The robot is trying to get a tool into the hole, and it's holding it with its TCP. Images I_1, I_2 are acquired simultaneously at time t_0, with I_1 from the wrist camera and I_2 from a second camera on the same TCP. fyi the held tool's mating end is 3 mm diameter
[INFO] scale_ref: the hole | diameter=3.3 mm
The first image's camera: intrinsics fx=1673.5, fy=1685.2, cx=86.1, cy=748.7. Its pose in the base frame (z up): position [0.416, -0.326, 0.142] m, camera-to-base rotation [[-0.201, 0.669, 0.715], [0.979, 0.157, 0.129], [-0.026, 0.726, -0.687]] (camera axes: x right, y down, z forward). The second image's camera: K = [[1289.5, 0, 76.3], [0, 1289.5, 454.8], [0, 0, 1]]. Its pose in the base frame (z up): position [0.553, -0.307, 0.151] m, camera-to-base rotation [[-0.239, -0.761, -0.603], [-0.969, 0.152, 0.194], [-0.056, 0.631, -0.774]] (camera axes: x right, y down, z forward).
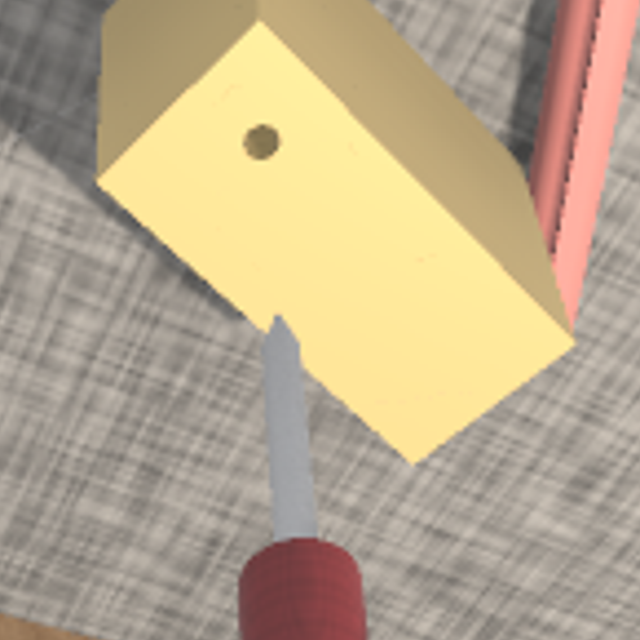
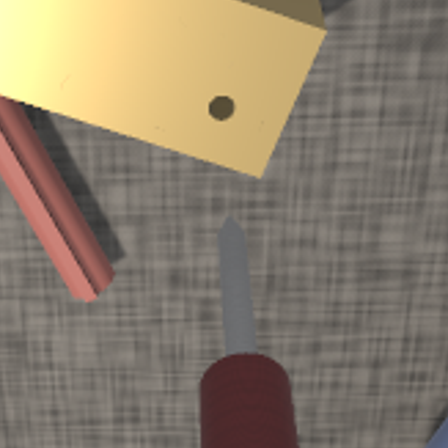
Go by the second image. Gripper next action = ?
It's lined up and straight, so guide it straight in.
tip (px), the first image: (278, 316)
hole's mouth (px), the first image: (261, 142)
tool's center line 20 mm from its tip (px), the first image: (290, 473)
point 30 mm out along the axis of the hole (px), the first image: (279, 328)
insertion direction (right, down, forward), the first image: [0.03, -0.73, 0.69]
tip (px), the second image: (229, 216)
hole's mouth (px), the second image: (221, 108)
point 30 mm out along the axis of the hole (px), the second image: (230, 226)
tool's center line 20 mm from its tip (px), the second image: (238, 317)
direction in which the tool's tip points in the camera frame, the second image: [0.05, -0.63, 0.78]
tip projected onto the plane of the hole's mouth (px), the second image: (221, 107)
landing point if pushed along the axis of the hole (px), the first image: (261, 143)
